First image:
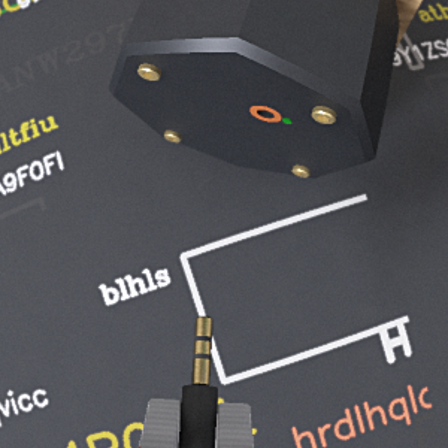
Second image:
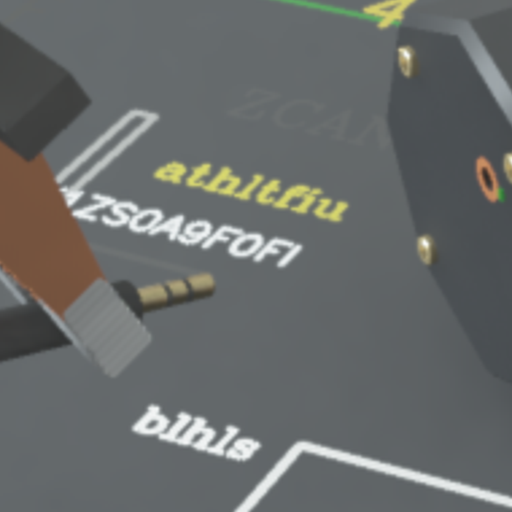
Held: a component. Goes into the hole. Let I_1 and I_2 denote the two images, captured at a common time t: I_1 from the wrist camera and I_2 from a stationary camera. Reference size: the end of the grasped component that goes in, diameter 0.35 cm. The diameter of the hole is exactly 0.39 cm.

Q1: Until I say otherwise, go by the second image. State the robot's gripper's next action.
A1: Swing the component's rear end 4 deg toward the bottom of the picture and 22 deg further from the camera, pivoting on its tip. Shift the component 1.6 mm toward the top of the picture and 1.2 mm nearer to the camera. Then guide it straight in.
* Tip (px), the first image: (204, 317)
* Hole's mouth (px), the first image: (265, 113)
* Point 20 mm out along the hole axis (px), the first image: (239, 200)
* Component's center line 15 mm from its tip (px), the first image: (200, 392)
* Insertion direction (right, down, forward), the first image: [0.30, -0.95, -0.02]
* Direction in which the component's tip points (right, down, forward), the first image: [0.07, -0.96, 0.28]
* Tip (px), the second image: (209, 284)
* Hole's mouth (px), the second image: (487, 179)
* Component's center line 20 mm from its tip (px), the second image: (91, 313)
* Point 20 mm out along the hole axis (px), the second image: (363, 220)
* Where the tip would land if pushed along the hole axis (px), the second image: (488, 190)
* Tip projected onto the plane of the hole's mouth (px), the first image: (265, 117)
